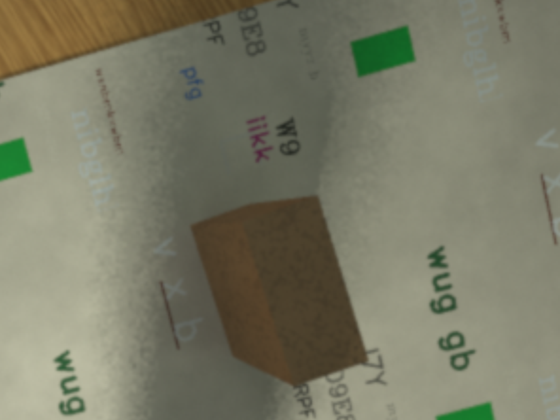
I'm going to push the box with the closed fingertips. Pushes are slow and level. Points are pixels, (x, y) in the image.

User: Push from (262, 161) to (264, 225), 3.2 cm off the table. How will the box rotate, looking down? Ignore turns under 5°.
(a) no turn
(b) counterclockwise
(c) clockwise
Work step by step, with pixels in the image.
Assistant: In the image, it goes mostly down.
The center of mass is at (270, 286). Projected to the push's height, it's at (266, 285).
The push's line passes through the center of mass.
Pushing down, through the center of mass, slides it with almost no turn.
Answer: a
